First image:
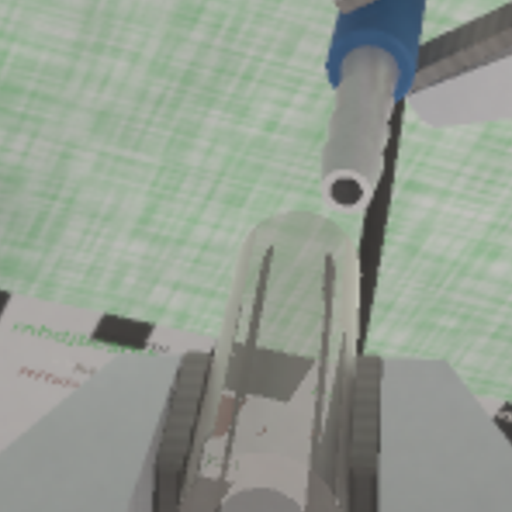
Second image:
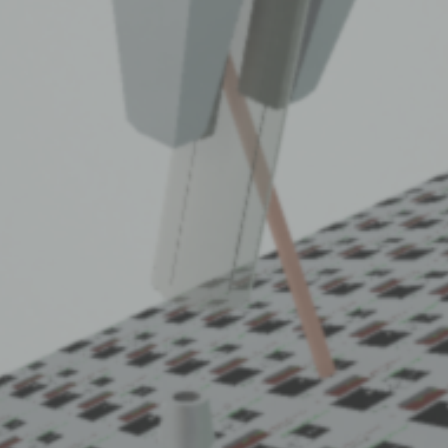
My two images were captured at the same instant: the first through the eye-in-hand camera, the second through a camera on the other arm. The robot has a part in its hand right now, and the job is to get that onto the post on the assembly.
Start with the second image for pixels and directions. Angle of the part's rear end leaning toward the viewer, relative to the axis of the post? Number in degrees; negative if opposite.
14
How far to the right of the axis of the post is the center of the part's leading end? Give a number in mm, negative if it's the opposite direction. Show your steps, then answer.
Leading end at (200, 284), post at (186, 396)
Gap along the axis ≈ 13.4 mm
Pushed straight on, it lands at (201, 388)
Its miss has a component of 15.6 px to the right
Scale that way ≈ 8.02 px/mm
Offset = 15.6 / 8.02 = 1.9 mm
=> 1.9
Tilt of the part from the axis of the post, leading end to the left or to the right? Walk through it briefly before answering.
Leading end at (200, 284)
30 mm back along its center line: (241, 62)
If it were straight, that would be at (198, 45)
The difference has a component of 41.7 px to the right
At about 8.42 px/mm, that's 41.7 / 8.42 = 5.0 mm
Its rear end leans asin(5.0 / 30) = 10° that way, so its leading end points to the left
=> left
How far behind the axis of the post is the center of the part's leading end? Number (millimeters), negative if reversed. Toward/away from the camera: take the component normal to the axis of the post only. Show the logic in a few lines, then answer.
The second image: leading end at (200, 284), post at (186, 396)
The first image: leading end at (297, 272), post at (346, 191)
Let g be the gap along the axis, d the offset away from the second image's camera, and s the offset to the right in the second image
s ≈ 1.9 mm
In the second image it looks 13.4 mm out along the axis: 0.93 g + 0.38 d = 13.4
In the first image it looks -3.2 mm across the axis (right is positive): -0.68 d - 0.74 s = -3.2
Solving: g = 13.3 mm, d = 2.6 mm
=> 2.6
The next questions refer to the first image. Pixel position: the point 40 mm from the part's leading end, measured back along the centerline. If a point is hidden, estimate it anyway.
(268, 479)
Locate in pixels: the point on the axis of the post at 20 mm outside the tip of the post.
(321, 318)
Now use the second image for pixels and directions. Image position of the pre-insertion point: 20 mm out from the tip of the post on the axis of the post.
(184, 239)
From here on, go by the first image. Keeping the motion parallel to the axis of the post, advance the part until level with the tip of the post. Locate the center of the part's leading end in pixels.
(316, 190)
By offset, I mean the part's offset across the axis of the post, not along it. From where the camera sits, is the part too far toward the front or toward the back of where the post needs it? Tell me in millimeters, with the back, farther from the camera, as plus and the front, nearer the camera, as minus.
+0.7 mm
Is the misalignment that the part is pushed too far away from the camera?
Yes
